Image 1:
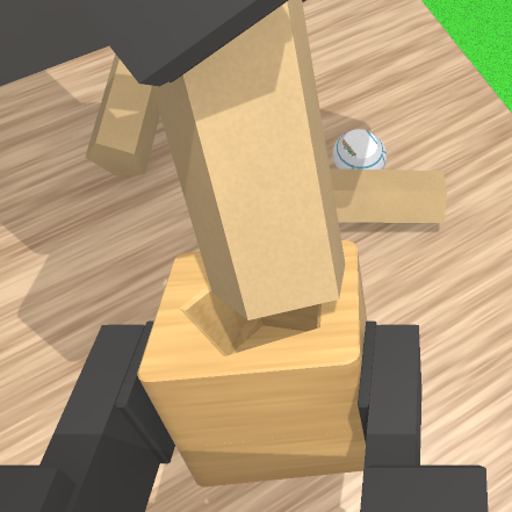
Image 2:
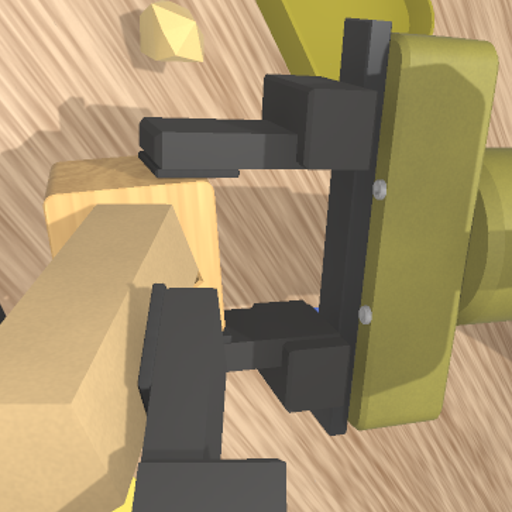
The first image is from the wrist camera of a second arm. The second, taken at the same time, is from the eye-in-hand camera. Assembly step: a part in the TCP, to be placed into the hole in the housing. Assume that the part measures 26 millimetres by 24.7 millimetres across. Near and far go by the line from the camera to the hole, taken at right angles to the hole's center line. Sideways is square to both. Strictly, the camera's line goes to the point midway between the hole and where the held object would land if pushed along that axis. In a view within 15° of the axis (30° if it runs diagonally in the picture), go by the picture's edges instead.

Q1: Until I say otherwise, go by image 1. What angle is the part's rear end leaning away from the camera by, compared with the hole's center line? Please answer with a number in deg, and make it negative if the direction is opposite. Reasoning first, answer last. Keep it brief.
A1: If it were straight, the part would be seen about 52° from end-on
It's seen about 67° from end-on
Its rear end leans 67 - 52 = 15° away from the camera, so its leading end points toward the camera
Answer: 15
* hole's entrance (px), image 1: [258, 301]
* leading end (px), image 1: [284, 286]
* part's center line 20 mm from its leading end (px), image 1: [260, 181]
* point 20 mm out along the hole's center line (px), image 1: [231, 213]
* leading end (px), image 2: [139, 251]
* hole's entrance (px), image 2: [139, 270]
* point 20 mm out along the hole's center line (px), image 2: [145, 303]
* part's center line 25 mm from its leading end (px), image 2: [113, 299]
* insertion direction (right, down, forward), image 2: [-0.26, -0.39, 0.88]
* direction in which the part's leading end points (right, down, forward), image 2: [-0.01, -0.44, 0.90]
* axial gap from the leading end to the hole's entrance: 3.5 mm
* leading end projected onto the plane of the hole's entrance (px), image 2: [138, 246]
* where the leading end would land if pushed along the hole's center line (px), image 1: [287, 300]

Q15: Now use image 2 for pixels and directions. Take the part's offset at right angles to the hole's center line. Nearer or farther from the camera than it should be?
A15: nearer

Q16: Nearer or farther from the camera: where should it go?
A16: farther
